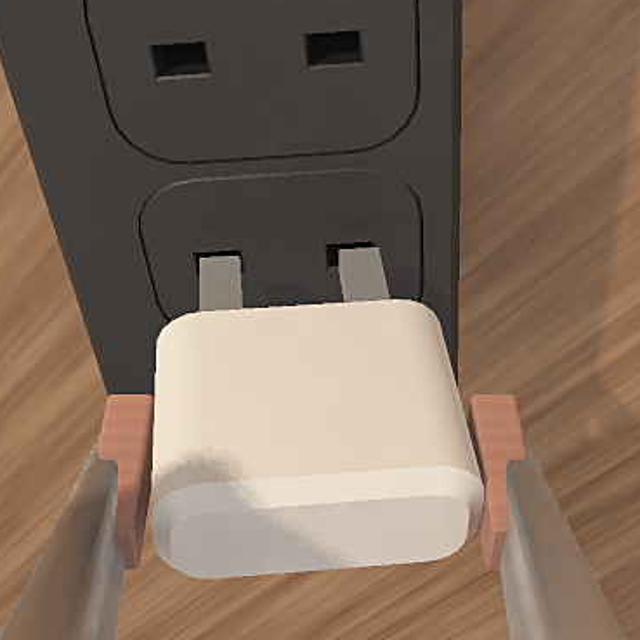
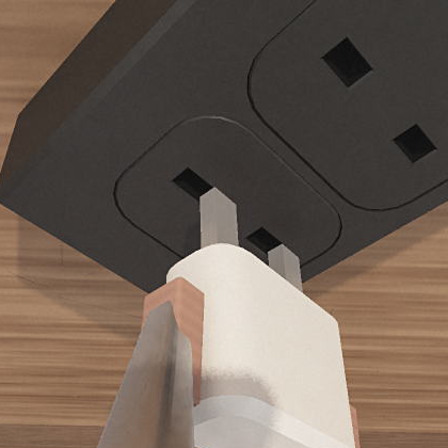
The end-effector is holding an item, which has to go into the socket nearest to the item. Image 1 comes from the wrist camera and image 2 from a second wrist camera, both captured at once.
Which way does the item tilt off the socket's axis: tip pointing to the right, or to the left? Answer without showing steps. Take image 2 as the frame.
Left
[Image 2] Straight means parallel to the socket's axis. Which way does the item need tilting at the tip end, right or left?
Right
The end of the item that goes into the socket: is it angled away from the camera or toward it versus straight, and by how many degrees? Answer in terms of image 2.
Toward the camera, 2.4°
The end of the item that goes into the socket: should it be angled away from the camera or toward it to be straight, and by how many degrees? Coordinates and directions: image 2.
Away from the camera, 2.4°
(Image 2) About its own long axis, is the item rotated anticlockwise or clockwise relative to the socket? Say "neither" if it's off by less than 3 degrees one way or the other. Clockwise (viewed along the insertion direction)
Clockwise
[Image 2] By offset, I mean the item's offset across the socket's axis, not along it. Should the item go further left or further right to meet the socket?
left
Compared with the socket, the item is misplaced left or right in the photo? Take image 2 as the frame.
Right
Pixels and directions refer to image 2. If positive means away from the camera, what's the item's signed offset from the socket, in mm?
-3.0 mm
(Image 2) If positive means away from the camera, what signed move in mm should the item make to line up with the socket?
+3.0 mm
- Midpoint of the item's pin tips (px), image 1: (289, 260)
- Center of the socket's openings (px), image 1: (284, 260)
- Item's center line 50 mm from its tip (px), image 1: (319, 524)
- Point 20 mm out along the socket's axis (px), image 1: (282, 348)
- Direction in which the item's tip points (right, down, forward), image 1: [-0.09, -0.62, 0.78]
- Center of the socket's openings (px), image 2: (230, 216)
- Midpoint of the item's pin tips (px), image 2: (252, 227)
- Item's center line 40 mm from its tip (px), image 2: (265, 394)
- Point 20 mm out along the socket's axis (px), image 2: (226, 286)
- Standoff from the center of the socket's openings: 6.1 mm
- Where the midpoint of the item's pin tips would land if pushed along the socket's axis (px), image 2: (253, 206)
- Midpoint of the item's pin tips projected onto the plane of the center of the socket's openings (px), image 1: (289, 235)
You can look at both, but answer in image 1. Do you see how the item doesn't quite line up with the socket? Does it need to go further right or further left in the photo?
It needs to go further left.
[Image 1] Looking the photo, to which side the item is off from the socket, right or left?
Right
